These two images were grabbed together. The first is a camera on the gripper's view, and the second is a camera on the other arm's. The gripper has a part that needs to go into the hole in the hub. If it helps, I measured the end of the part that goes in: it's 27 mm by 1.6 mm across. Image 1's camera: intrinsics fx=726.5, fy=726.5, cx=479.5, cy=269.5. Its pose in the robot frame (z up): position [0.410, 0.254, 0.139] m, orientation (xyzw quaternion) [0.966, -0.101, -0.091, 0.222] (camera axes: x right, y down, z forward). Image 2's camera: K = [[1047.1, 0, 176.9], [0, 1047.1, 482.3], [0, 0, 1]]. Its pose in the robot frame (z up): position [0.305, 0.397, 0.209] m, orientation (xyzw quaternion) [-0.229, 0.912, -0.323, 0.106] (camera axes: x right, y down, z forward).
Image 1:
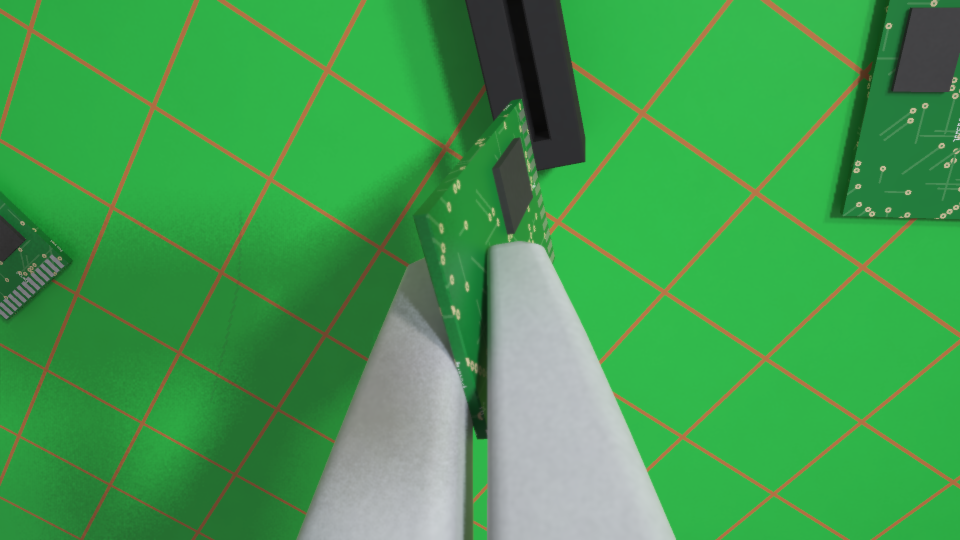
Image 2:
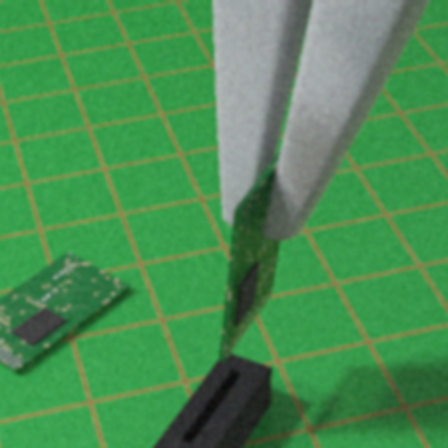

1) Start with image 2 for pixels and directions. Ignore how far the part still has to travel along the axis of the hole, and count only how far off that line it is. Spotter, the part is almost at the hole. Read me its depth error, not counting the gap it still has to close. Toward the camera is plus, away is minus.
-14.6 mm
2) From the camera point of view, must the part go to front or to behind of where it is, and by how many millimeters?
To front, 14.6 mm
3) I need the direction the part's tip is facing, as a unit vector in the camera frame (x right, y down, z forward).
[-0.04, 0.58, 0.81]
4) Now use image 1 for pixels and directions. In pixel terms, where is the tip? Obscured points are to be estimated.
(534, 182)
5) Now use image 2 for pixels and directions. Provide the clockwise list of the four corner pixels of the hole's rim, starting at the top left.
(233, 368), (243, 371), (191, 443), (180, 439)
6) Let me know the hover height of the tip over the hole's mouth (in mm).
13.2 mm
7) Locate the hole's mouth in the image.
(212, 404)
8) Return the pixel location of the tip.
(246, 327)
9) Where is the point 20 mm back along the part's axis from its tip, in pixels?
(253, 268)
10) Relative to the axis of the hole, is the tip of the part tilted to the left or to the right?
left
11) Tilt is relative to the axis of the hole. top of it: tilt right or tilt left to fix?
left
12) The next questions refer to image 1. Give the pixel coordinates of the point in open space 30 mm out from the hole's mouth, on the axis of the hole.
(506, 103)
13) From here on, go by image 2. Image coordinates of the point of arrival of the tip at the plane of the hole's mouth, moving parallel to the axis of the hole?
(245, 364)
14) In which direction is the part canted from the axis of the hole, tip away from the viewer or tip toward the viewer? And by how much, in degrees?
away, 4.2 degrees
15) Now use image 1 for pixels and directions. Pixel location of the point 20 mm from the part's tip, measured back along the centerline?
(508, 230)
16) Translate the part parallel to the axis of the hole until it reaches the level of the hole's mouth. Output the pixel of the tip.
(539, 156)
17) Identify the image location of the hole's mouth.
(524, 59)
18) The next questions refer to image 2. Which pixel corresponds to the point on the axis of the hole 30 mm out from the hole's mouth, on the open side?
(210, 315)
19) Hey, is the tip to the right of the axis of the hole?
yes
